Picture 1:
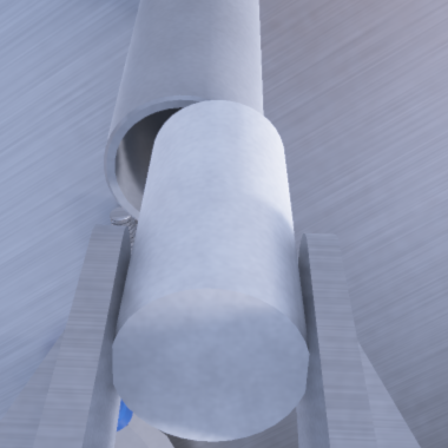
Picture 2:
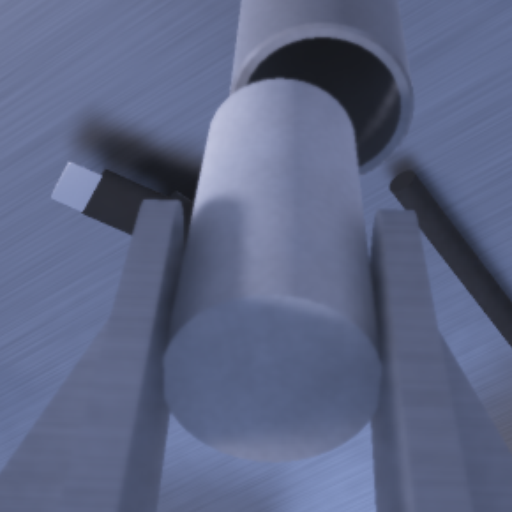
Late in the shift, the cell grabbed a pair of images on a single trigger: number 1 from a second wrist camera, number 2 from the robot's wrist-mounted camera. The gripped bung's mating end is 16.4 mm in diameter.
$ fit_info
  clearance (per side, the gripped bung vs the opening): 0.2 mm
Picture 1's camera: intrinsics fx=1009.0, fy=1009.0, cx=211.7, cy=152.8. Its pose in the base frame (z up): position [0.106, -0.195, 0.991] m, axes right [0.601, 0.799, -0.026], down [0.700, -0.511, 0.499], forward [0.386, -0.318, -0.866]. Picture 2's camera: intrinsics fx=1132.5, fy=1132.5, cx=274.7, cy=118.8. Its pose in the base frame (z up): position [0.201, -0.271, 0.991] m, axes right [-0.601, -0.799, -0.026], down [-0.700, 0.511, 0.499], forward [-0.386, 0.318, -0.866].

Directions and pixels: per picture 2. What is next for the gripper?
Shift the gripped bung 4.2 mm to the right and 2.9 mm toward the viewer. Then push it straight in.
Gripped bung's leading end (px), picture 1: (218, 158)
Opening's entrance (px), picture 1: (184, 169)
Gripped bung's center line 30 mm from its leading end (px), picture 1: (211, 323)
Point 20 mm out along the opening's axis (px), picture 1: (174, 268)
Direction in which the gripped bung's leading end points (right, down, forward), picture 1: [0.03, -0.50, 0.87]
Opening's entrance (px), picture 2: (321, 108)
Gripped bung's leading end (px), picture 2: (281, 143)
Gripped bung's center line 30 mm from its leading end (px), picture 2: (273, 331)
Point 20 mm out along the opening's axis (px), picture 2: (323, 216)
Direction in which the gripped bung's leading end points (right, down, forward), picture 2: [0.03, -0.50, 0.87]
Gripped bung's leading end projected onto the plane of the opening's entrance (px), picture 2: (281, 132)
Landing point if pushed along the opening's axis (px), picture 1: (218, 148)

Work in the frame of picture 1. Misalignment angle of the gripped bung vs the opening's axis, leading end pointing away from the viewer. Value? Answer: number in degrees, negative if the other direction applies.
0
